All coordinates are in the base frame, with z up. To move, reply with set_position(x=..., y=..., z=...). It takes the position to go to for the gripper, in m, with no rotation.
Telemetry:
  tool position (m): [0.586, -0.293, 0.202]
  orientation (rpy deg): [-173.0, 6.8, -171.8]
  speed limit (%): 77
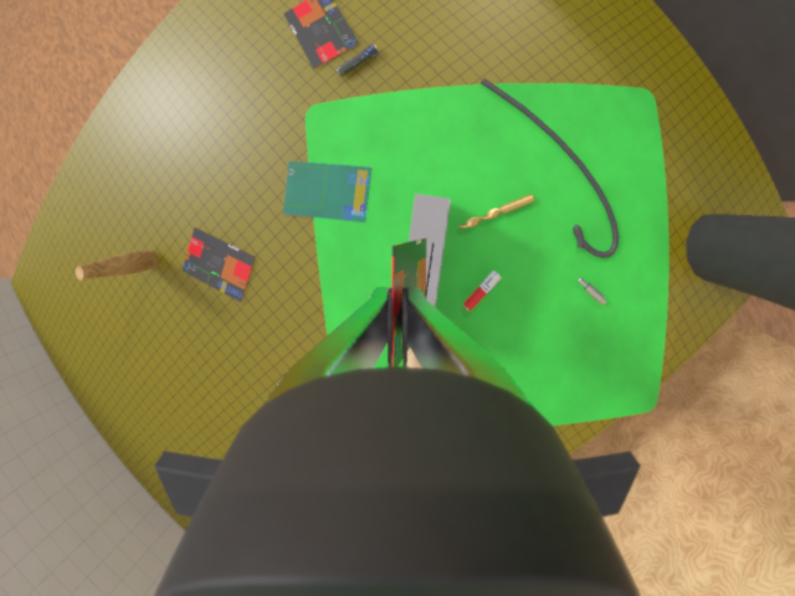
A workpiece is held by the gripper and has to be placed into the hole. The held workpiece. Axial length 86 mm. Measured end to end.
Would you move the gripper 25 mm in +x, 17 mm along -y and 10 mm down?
set_position(x=0.611, y=-0.310, z=0.192)
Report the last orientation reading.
[-173.0, 6.8, -171.8]
